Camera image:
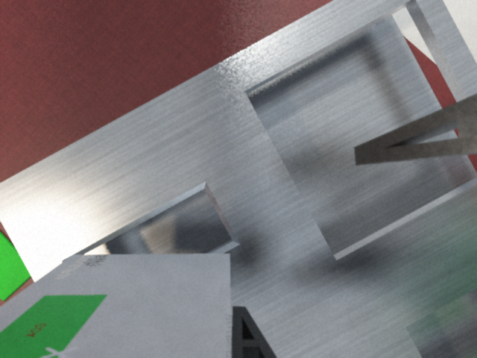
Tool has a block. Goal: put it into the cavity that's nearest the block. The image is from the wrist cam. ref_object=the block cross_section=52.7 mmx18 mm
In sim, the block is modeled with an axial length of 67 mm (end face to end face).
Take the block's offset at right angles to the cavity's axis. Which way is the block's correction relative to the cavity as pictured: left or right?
Left
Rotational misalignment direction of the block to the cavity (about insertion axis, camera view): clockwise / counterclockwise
clockwise
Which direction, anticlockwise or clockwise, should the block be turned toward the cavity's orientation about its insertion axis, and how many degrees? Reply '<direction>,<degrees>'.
anticlockwise,29
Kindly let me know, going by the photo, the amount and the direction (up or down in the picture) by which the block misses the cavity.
Down, 7 mm
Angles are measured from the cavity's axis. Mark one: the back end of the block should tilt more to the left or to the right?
left
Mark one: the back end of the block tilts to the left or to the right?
right
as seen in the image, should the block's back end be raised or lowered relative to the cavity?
it should be raised.
